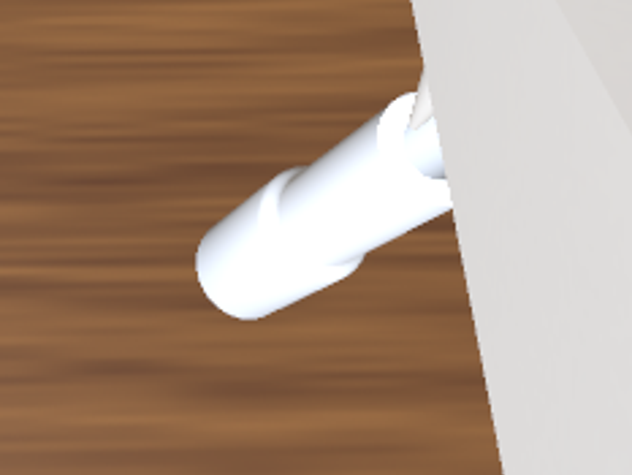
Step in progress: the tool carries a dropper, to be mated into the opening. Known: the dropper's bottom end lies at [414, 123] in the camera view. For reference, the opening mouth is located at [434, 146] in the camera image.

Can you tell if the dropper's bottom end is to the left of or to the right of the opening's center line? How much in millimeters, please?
7.6 mm left

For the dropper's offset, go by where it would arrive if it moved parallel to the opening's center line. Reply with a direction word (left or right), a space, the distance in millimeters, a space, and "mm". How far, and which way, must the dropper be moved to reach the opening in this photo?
right 7.6 mm
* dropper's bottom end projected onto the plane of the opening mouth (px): [380, 147]

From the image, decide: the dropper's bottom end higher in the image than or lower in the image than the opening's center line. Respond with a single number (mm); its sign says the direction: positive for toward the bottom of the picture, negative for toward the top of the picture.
+0.1

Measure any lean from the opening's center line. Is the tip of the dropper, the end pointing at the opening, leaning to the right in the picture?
Yes

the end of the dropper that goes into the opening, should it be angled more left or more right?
left

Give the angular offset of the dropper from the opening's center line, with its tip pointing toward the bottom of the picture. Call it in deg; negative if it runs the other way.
-1
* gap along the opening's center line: 13.8 mm
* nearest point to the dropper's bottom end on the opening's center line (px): [472, 123]
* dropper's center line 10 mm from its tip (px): [425, 106]
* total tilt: 12°
